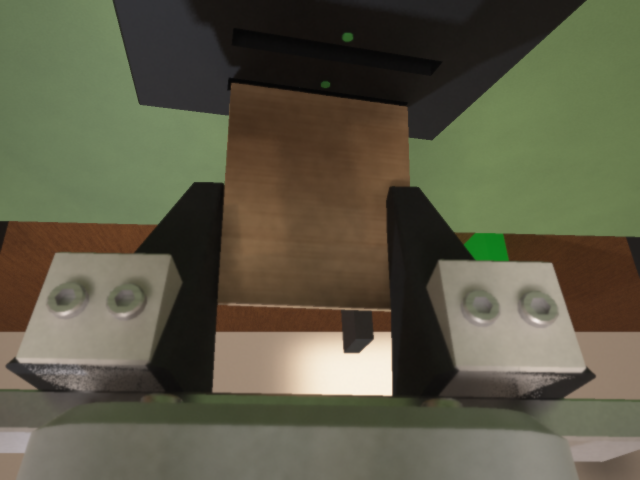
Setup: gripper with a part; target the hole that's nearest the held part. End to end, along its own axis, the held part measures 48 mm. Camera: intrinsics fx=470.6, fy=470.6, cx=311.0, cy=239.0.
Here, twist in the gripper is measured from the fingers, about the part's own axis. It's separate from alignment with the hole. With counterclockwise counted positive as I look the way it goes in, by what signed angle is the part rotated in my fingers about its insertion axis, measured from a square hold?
-12°
